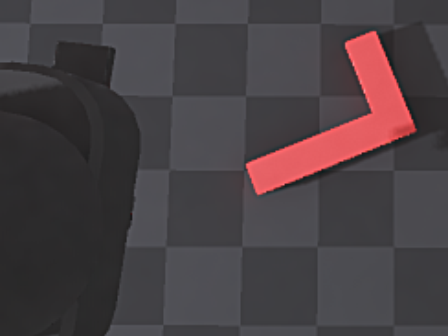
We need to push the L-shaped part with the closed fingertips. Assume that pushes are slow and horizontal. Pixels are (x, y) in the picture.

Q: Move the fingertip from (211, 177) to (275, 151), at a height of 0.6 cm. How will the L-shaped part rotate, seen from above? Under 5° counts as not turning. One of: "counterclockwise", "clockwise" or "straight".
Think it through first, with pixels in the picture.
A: In the picture, it goes mostly right.
The center of mass is at (345, 124).
The push's line passes through the center of mass.
Pushing right, through the center of mass, slides it with almost no turn.
Answer: straight
